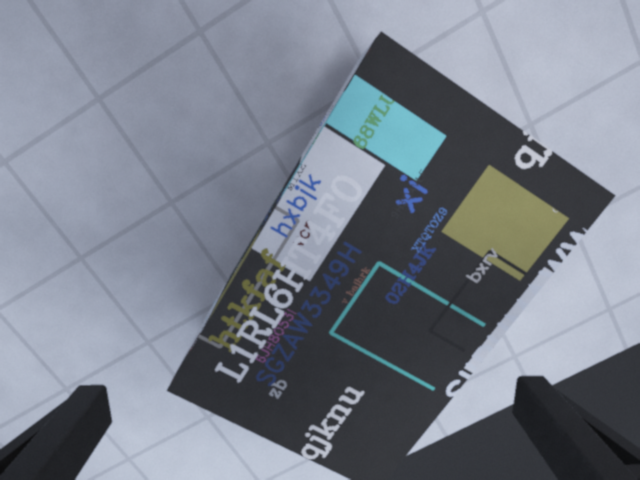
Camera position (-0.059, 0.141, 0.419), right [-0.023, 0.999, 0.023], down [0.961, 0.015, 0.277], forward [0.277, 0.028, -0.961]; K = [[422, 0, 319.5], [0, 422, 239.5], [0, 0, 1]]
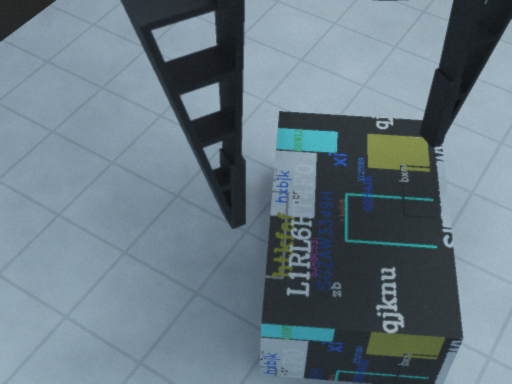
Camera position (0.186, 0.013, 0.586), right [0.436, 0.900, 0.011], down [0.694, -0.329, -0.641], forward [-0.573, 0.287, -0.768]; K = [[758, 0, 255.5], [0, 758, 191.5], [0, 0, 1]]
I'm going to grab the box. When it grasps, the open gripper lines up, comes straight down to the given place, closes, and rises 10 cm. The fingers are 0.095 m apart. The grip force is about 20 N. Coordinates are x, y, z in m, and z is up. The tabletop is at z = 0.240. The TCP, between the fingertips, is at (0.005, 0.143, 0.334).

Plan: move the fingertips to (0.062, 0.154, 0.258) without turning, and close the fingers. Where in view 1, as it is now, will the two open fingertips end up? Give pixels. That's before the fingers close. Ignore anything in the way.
(227, 402) and (439, 397)

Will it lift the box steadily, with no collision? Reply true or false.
false
